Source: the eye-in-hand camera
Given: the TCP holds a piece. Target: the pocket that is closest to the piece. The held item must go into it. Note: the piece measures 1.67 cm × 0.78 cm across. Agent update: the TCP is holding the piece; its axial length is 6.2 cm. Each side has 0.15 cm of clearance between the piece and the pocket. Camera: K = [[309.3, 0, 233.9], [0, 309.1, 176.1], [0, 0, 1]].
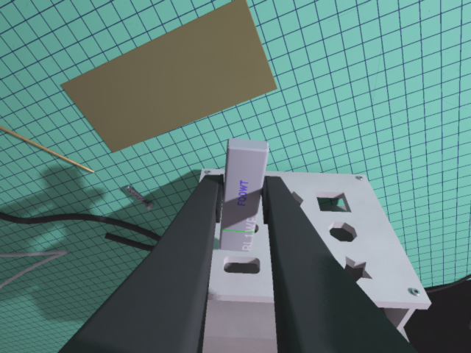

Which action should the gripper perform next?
Tilt the piece's rear end 3 deg left, pivoting on its tip. Shift the piece 4.1 mm right and 2.6 mm to the near side. Then push it straight in.
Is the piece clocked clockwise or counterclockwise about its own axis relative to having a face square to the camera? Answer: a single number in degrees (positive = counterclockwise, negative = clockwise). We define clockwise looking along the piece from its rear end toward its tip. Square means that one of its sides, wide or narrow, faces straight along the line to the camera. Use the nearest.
+4
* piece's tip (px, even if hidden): [235, 245]
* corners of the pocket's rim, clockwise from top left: [224, 256], [259, 257], [260, 274], [223, 272]
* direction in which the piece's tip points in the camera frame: [-0.08, 0.79, 0.61]
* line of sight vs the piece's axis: 40 deg
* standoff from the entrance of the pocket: 11.9 mm
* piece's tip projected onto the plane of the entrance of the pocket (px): [234, 260]
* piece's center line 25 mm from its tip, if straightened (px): [236, 210]
